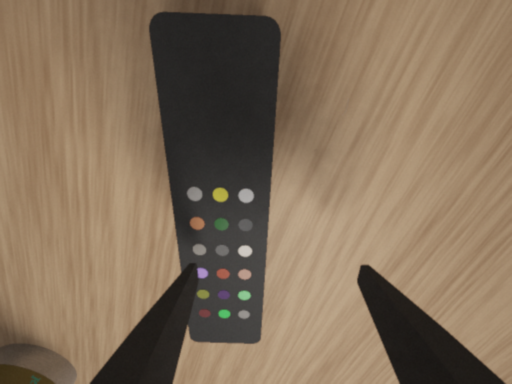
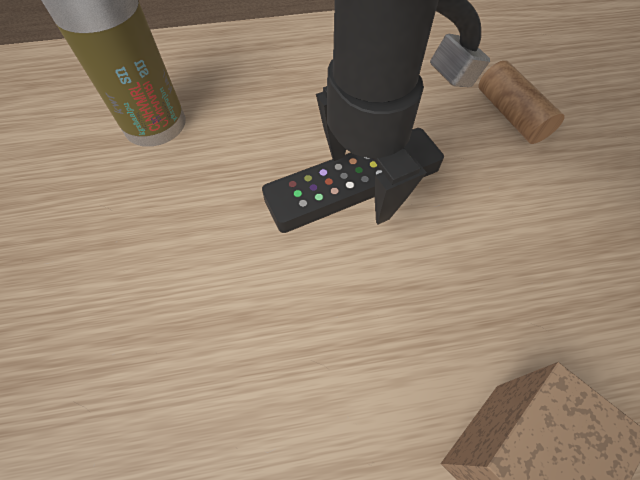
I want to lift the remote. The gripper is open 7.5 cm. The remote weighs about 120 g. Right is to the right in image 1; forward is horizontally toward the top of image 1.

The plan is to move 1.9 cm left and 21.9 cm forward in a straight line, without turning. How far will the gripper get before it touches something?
About 20.0 cm
